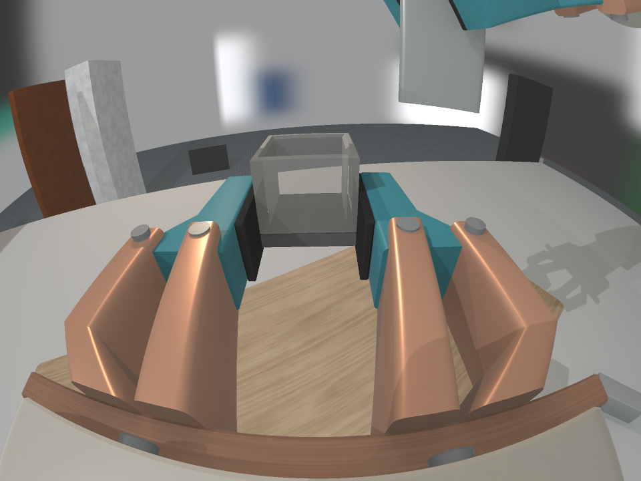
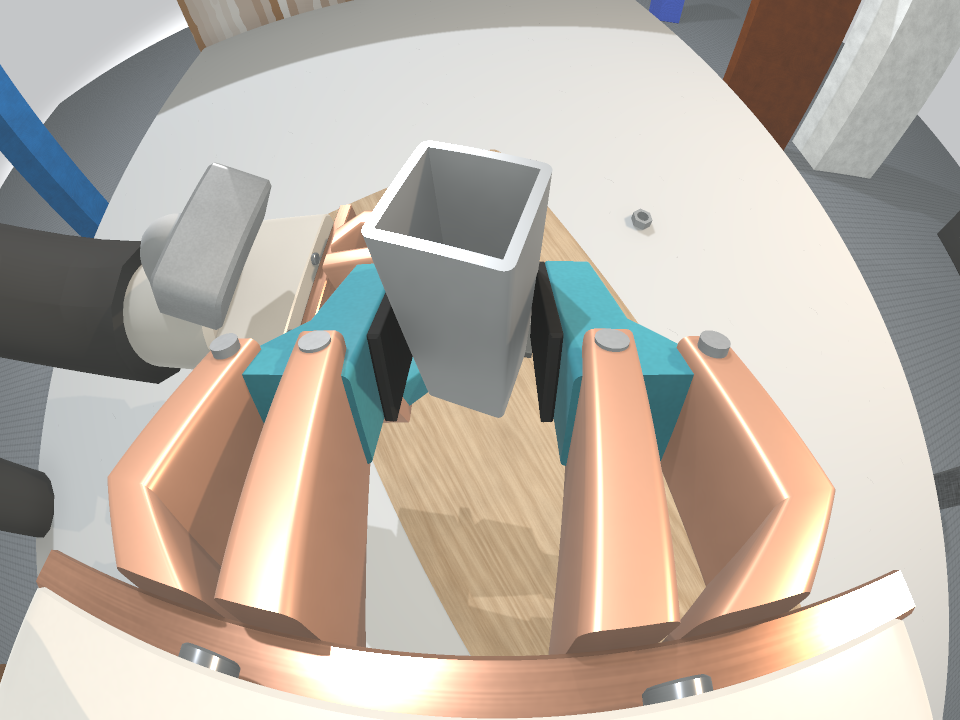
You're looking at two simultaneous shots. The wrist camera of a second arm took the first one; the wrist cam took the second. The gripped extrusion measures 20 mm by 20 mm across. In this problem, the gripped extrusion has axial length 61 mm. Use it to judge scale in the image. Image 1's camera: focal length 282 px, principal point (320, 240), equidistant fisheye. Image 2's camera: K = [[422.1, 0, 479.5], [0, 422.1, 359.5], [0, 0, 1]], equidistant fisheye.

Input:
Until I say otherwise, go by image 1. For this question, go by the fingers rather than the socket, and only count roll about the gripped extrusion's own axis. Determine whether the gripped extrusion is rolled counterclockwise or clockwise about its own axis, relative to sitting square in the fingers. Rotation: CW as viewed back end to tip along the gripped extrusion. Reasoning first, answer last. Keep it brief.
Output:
Across its tip, its midline runs from (398, 98) to (470, 108)
Square in the fingers, that would run from (400, 100) to (466, 106)
So it's rolled about 19° clockwise
Final answer: Clockwise
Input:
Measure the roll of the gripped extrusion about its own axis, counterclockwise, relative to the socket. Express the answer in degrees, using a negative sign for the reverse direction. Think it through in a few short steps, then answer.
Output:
Across its tip, its midline runs from (398, 98) to (470, 108)
Matched to the socket, that would run from (399, 99) to (467, 107)
So it's rolled about 15° clockwise
Final answer: -15
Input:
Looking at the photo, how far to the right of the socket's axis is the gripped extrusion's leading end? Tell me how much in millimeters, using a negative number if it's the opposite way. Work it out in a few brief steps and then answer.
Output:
Tip at (435, 103), socket at (306, 143)
Gap along the axis ≈ 12.9 mm
Pushed straight in, it lands at (430, 148)
Its miss has a component of 126.2 px right
Scale that way ≈ 3.66 px/mm
Offset = 126.2 / 3.66 = 34.5 mm
Final answer: 34.5
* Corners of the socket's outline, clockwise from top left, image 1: (274, 136), (342, 134), (348, 153), (261, 156)
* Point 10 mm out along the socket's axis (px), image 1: (305, 107)
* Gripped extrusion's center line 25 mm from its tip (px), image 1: (439, 13)
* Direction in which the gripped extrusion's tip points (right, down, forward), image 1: [0.02, 0.83, 0.56]
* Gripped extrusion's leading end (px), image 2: (477, 371)
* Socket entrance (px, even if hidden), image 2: (497, 285)
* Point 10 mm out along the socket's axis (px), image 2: (497, 267)
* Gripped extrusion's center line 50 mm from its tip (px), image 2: (465, 245)
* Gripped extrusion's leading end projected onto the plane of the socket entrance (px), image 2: (479, 387)
